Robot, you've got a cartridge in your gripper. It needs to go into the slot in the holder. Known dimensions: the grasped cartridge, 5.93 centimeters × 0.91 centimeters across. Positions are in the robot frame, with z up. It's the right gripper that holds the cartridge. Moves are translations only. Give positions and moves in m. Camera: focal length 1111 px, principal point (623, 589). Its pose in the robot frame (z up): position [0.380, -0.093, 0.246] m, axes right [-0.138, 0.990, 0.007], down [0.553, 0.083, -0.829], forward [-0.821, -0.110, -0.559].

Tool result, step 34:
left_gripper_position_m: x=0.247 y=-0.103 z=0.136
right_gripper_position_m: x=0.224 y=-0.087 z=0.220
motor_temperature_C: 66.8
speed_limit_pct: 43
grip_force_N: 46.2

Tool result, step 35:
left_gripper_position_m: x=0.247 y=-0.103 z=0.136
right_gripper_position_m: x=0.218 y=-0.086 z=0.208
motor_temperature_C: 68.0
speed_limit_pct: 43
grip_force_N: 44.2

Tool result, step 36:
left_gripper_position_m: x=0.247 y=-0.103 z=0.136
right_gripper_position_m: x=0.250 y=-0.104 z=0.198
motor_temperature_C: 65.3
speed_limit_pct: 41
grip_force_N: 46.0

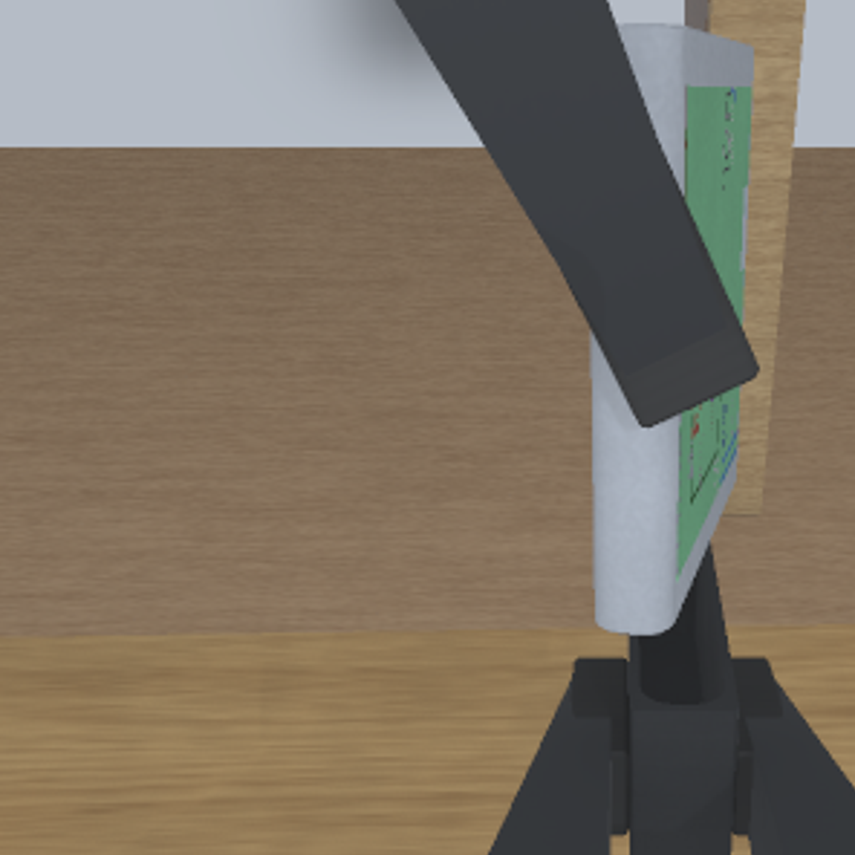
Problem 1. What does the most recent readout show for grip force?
46.0 N
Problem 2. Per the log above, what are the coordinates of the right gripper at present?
x=0.250 y=-0.104 z=0.198
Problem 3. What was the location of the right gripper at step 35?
x=0.218 y=-0.086 z=0.208
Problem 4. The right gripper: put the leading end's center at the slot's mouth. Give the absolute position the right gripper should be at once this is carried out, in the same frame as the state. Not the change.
x=0.244 y=-0.105 z=0.185
